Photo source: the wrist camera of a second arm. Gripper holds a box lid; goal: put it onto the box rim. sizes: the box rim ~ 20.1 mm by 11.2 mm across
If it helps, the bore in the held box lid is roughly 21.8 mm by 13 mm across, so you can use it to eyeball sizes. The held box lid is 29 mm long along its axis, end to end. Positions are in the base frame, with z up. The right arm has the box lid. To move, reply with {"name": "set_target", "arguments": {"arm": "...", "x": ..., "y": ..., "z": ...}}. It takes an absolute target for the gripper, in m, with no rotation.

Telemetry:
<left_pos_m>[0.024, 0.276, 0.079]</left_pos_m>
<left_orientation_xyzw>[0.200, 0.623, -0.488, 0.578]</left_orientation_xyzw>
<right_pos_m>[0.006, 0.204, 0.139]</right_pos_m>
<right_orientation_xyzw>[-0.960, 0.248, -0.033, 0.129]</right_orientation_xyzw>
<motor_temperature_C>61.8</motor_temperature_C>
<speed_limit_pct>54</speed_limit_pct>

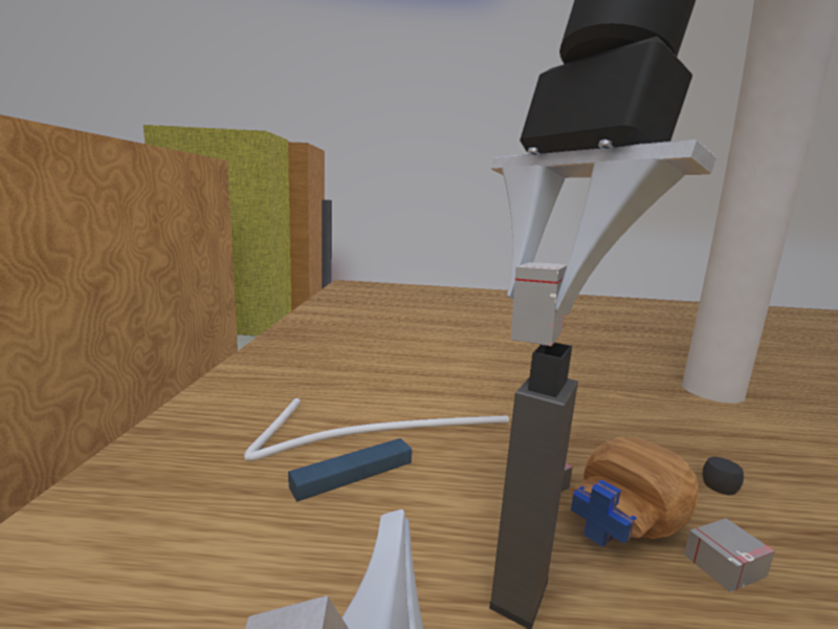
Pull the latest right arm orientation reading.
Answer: [-0.960, 0.248, -0.033, 0.129]
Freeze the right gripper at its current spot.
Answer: {"name": "set_target", "arguments": {"arm": "right", "x": 0.006, "y": 0.204, "z": 0.139}}
